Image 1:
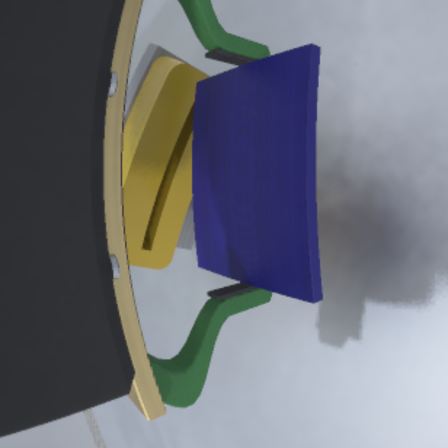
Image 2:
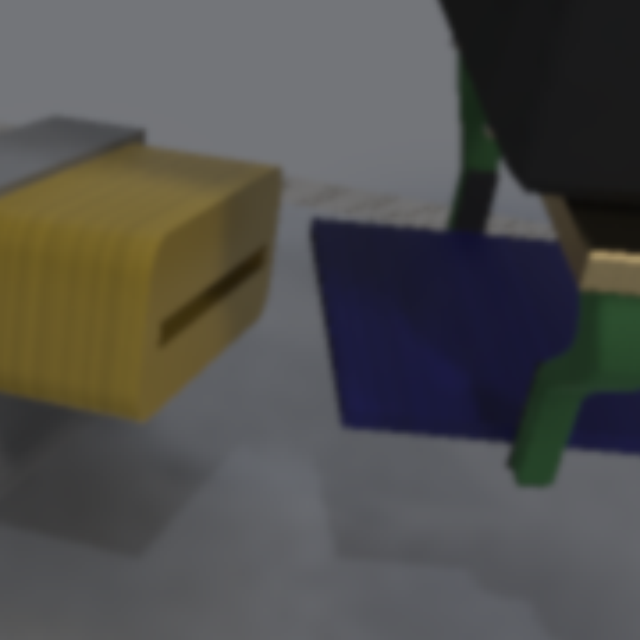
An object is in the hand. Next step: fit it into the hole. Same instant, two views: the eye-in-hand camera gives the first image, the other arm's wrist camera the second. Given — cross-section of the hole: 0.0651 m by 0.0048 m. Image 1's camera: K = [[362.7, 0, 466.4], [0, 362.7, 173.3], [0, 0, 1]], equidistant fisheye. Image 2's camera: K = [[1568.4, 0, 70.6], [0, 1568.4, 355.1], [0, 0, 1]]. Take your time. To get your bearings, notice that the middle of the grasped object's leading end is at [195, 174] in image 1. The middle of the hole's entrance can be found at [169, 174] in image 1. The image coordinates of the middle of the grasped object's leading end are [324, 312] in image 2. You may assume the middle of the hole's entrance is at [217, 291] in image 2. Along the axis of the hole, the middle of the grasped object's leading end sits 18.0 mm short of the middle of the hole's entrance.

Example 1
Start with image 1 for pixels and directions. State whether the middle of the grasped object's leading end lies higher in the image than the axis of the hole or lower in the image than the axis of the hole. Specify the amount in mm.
2.7 mm higher
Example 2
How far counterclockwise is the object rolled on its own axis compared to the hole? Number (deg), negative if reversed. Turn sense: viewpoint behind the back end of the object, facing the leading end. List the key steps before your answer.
Across its leading end, its midline runs from [200, 83] to [201, 266]
Matched to the hole, that would run from [219, 90] to [181, 266]
So it's rolled about 16° counterclockwise
So: 16
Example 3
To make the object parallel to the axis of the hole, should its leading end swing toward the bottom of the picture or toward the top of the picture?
up
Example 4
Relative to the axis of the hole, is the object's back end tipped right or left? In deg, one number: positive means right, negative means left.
16
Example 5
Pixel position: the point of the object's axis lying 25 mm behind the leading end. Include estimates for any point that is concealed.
[233, 174]
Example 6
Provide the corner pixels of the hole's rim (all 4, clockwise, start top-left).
[198, 93], [207, 98], [151, 250], [141, 249]
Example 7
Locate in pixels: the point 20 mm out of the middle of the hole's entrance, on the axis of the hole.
[185, 194]
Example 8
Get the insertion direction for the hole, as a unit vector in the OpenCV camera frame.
[-0.86, -0.33, 0.40]
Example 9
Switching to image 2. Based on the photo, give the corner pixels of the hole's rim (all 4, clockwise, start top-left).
[160, 322], [266, 243], [263, 266], [157, 351]
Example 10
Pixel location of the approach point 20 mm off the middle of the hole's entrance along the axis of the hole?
[328, 312]
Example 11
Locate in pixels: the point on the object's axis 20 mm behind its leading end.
[436, 323]
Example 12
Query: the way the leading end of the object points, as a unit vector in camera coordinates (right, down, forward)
[-1.00, -0.09, -0.01]
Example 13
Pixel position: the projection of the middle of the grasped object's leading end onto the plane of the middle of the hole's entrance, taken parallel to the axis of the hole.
[227, 295]
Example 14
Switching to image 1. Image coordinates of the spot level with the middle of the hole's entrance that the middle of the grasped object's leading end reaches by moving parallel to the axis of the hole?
[180, 158]
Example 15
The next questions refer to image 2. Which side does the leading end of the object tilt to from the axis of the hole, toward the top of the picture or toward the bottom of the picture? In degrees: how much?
5° down
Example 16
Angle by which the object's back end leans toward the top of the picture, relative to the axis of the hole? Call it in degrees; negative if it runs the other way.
5
